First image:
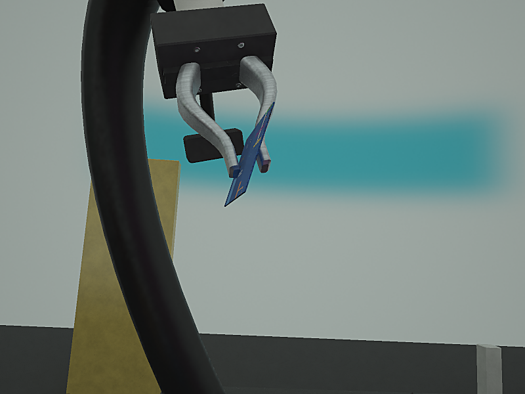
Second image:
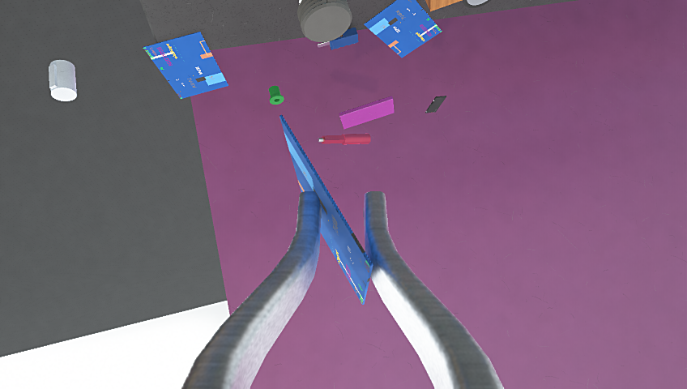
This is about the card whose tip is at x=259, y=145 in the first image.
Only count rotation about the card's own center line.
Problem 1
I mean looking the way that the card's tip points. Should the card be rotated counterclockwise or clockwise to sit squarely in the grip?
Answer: clockwise
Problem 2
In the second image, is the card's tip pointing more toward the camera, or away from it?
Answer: away
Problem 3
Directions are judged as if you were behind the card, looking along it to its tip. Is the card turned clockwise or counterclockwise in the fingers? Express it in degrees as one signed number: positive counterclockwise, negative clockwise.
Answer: 30
